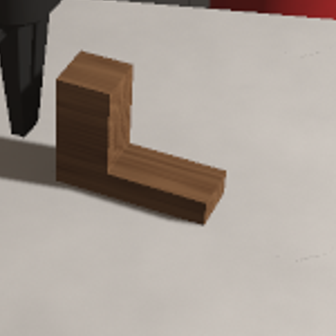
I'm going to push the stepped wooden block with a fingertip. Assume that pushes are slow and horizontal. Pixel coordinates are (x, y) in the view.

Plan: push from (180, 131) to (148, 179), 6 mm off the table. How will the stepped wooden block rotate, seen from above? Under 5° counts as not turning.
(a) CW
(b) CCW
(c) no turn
a
